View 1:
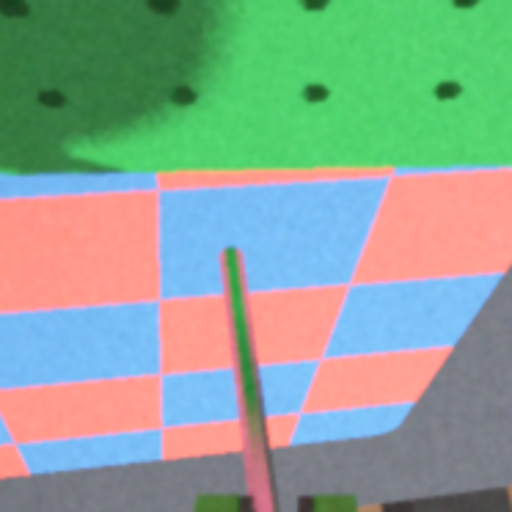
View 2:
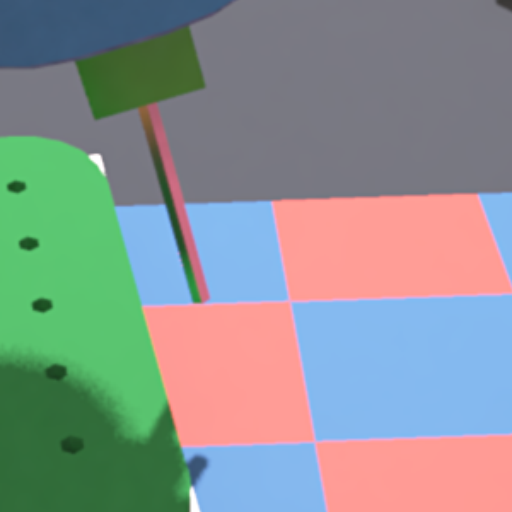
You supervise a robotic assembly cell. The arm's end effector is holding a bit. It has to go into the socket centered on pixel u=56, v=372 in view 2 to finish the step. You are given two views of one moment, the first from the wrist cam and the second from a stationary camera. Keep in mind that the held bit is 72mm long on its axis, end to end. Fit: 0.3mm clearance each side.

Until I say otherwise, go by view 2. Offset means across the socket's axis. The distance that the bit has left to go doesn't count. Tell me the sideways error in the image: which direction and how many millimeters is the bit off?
Right, 23.7 mm

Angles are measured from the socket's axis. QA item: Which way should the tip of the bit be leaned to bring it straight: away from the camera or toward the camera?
The tip should be leaned 6° away from the camera.

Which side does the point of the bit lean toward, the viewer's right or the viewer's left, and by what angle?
The viewer's right, 14°

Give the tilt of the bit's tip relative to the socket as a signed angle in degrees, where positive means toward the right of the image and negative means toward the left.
+14°

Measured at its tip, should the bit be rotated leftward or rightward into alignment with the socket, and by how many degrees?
Leftward, 14°

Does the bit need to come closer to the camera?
Yes.
